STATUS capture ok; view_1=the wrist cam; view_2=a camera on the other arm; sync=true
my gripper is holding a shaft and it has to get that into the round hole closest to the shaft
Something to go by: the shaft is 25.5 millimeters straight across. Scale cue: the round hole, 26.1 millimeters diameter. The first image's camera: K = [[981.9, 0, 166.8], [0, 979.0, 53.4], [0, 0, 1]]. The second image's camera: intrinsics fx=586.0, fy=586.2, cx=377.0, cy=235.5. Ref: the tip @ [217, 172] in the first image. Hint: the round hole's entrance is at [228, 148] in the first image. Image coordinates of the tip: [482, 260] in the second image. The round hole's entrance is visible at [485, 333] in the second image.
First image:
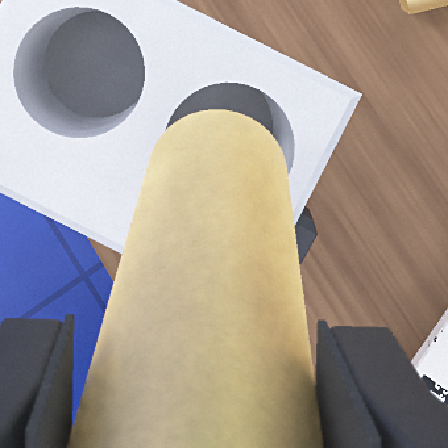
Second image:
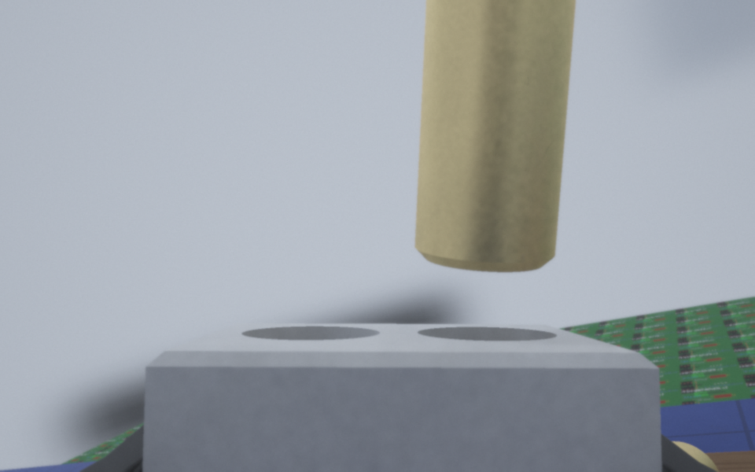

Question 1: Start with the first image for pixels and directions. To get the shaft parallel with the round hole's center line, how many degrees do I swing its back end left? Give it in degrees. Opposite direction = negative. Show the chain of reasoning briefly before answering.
Tip at [217, 172]
50 mm back along its center line: [207, 299]
If it were straight, that would be at [232, 228]
The difference has a component of 24.4 px left
At about 7.51 px/mm, that's 24.4 / 7.51 = 3.2 mm
Its back end leans asin(3.2 / 50) = 4° that way, so its tip points right
Answer: -4
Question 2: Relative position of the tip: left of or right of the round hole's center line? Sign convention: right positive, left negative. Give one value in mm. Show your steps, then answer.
Tip at [217, 172], round hole at [228, 148]
Gap along the axis ≈ 13.7 mm
Pushed straight in, it lands at [214, 162]
Its miss has a component of 14.3 px left
Scale that way ≈ 5.07 px/mm
Offset = 14.3 / 5.07 = 2.8 mm
Answer: -2.8
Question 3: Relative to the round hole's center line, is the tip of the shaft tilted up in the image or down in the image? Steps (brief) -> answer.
Tip at [217, 172]
50 mm back along its center line: [207, 299]
If it were straight, that would be at [232, 228]
The difference has a component of 73.2 px down in the image
At about 7.44 px/mm, that's 73.2 / 7.44 = 9.8 mm
Its back end leans asin(9.8 / 50) = 11° that way, so its tip points up in the image
Answer: up
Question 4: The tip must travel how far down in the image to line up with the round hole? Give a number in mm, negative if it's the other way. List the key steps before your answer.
Tip at [217, 172], round hole at [228, 148]
Gap along the axis ≈ 13.7 mm
Pushed straight in, it lands at [214, 162]
Its miss has a component of 14.7 px down in the image
Scale that way ≈ 5.04 px/mm
Offset = 14.7 / 5.04 = 2.9 mm
Answer: -2.9
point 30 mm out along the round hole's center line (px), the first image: [238, 169]
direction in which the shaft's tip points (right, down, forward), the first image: [0.07, -0.22, 0.97]
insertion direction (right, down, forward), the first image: [0.01, -0.03, 1.00]
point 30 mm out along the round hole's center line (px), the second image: [484, 176]
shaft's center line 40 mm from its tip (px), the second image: [497, 36]
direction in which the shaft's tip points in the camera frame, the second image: [-0.04, 0.99, 0.14]
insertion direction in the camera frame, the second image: [0.00, 1.00, -0.06]
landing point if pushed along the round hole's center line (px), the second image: [483, 335]
